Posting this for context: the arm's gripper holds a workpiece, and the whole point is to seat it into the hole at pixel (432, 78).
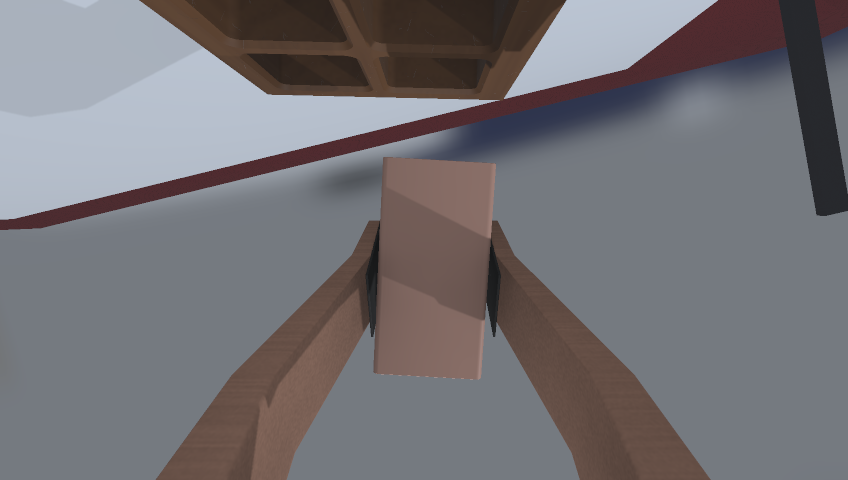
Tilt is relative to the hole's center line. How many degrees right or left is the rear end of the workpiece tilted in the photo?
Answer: 2° left.
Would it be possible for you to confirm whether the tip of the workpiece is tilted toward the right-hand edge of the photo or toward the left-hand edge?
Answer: It is tilted toward the right-hand edge.
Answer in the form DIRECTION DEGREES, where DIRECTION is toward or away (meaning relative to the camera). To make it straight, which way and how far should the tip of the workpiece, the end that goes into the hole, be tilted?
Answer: away 2
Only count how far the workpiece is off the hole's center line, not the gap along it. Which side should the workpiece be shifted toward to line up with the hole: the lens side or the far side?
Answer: the far side
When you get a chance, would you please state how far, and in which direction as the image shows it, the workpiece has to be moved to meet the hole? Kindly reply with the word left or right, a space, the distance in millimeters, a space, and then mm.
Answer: left 3.3 mm
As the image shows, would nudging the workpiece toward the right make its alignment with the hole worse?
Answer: Yes
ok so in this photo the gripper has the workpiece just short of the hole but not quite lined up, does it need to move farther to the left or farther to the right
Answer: farther to the left
